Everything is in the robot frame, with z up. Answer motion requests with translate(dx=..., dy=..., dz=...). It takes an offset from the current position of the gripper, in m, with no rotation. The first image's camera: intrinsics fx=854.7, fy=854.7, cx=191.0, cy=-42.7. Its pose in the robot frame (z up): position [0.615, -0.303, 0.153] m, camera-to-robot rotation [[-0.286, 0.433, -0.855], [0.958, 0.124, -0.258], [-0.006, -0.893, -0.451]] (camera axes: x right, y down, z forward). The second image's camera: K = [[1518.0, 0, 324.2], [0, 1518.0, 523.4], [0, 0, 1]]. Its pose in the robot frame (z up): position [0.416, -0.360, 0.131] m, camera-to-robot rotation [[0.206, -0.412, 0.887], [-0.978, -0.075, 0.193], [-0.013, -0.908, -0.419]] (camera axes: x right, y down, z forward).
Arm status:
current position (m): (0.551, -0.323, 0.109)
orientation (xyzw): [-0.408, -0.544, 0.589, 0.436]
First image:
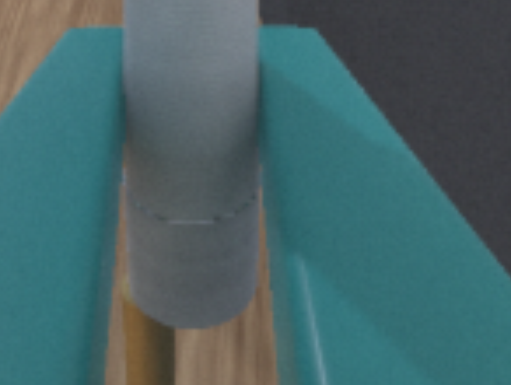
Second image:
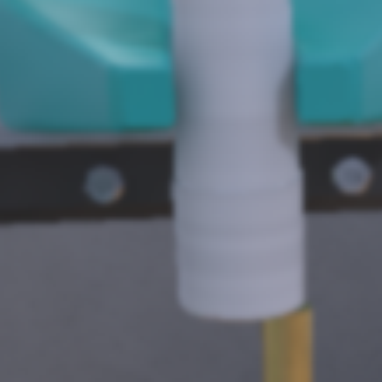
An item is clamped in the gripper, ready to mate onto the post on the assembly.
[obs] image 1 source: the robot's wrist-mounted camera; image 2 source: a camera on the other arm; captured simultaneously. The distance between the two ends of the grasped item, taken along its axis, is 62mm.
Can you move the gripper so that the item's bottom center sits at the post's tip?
translate(dx=0.001, dy=-0.004, dz=-0.001)
